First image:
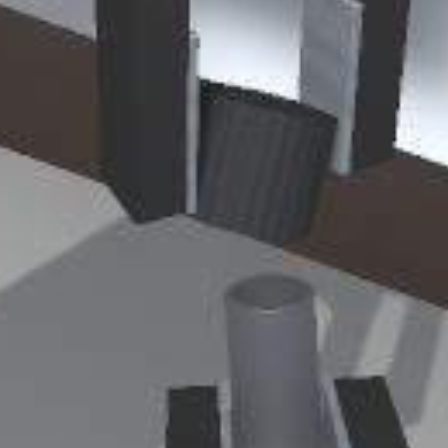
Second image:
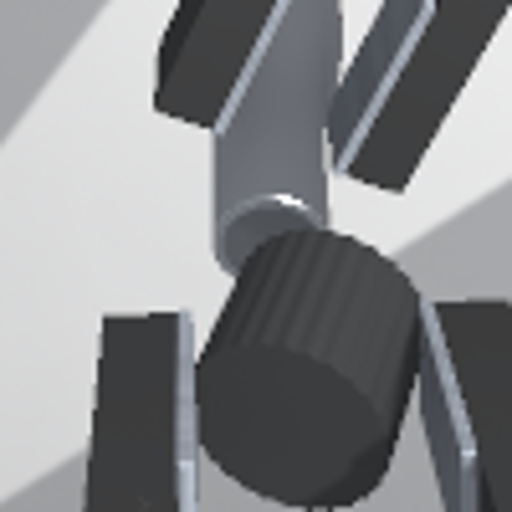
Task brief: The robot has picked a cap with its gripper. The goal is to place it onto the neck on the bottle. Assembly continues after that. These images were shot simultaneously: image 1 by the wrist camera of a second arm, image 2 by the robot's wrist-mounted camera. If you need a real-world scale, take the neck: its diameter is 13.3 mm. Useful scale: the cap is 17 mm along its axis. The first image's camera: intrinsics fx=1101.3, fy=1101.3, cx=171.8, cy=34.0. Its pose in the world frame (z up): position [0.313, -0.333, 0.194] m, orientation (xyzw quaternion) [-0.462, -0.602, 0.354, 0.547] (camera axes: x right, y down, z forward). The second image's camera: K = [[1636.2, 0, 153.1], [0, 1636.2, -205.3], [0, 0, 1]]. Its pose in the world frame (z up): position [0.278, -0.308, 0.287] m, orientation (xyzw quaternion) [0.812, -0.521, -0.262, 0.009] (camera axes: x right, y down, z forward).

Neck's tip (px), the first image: [269, 291]
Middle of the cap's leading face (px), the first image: [238, 216]
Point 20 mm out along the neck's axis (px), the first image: [262, 159]
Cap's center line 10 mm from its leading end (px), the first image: [255, 147]
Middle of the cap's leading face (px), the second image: [332, 308]
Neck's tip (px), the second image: [271, 245]
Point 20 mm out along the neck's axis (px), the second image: [274, 383]
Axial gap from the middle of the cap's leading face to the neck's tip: 13.7 mm
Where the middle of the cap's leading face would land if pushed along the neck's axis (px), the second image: [325, 217]
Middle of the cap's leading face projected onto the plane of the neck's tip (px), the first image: [244, 309]
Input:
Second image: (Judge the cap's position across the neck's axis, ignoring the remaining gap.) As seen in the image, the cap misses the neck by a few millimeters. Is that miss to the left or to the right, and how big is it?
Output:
To the right, 6.1 mm
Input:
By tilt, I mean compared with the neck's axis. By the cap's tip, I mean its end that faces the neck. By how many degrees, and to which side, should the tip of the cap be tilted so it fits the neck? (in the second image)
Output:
18° to the left
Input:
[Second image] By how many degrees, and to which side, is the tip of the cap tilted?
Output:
18° to the right
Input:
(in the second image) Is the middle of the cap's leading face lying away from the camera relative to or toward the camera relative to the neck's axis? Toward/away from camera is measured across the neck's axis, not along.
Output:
Toward
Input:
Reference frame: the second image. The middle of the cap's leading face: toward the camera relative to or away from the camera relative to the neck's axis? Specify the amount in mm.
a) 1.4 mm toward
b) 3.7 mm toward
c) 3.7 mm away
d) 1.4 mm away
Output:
b
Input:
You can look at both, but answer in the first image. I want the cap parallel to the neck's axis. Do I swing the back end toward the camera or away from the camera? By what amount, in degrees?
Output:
6° toward
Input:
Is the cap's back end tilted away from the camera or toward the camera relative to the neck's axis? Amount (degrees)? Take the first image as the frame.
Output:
6° away
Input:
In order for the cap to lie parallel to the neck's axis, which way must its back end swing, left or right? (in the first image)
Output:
Left
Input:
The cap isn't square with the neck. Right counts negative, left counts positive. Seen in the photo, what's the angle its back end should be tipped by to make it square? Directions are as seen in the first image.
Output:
17°
